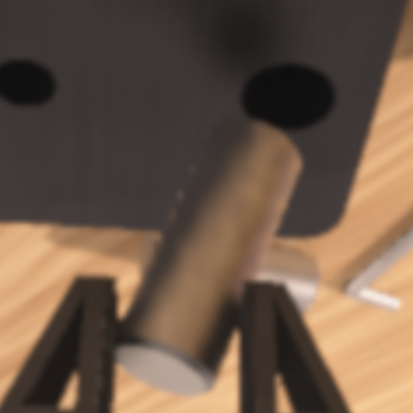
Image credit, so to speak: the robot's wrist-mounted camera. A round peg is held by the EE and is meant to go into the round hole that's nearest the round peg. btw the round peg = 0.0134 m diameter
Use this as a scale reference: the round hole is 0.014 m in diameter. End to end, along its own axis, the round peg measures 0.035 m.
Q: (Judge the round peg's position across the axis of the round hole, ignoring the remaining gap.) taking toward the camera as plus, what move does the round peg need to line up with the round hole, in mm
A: -1 mm

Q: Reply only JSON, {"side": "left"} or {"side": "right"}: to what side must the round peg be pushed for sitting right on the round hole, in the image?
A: {"side": "right"}

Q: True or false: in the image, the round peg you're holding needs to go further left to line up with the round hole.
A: False

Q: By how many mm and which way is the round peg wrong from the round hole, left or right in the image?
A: 5 mm left

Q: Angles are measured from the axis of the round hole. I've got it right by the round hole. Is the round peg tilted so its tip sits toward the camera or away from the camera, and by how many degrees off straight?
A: Tip toward the camera, 3°

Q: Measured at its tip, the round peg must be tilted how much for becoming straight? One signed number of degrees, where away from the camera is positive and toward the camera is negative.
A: +3°

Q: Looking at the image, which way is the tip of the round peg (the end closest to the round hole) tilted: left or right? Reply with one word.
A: right

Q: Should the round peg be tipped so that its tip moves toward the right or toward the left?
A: Its tip should move toward the left.
